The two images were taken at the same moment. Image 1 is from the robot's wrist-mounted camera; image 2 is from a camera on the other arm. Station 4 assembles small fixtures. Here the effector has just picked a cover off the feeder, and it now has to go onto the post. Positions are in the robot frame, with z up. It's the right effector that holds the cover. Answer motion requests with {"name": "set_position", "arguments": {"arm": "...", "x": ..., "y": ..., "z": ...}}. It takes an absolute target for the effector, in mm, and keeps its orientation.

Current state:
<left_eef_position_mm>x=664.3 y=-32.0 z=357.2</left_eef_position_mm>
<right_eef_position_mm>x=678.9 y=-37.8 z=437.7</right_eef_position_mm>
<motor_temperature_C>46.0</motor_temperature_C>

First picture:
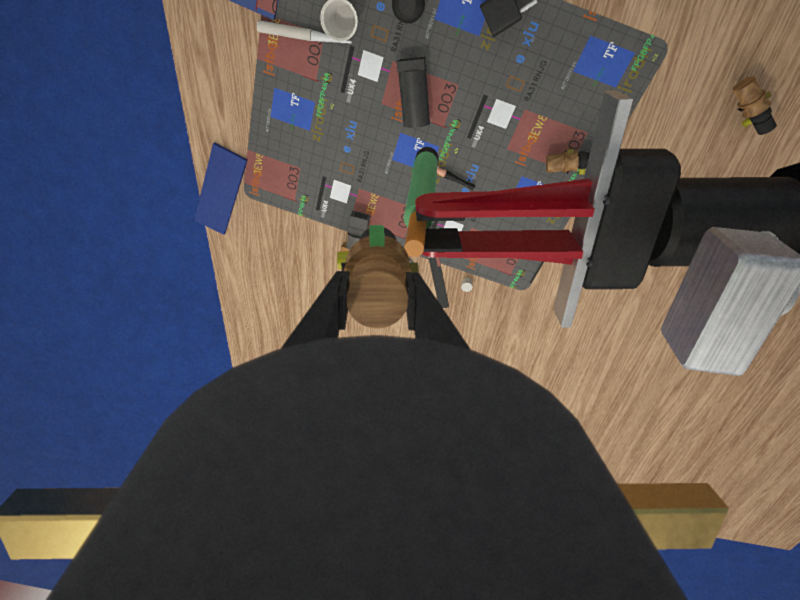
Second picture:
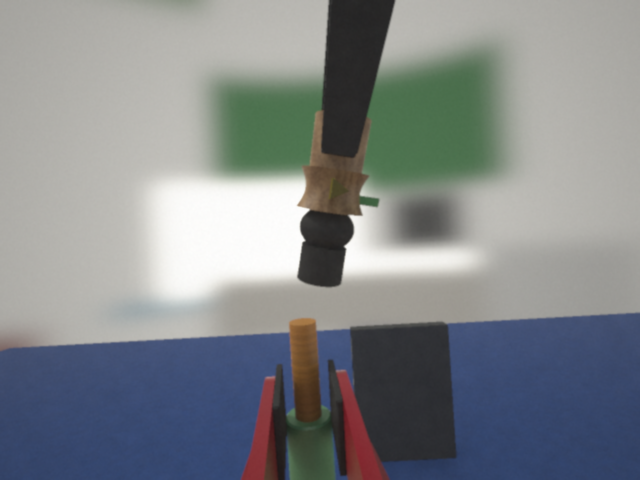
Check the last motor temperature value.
46.0 C
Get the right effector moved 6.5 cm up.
{"name": "set_position", "arguments": {"arm": "right", "x": 678.9, "y": -37.8, "z": 502.7}}
